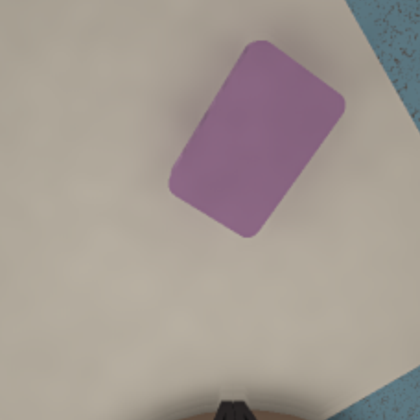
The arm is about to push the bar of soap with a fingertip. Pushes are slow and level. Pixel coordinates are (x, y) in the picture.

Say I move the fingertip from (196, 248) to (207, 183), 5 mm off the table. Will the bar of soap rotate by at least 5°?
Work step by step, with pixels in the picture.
In the picture, it goes mostly up.
The center of mass is at (251, 142).
The push's line passes left of the center of mass.
Pushing up, left of the center of mass, turns it clockwise.
Answer: Yes
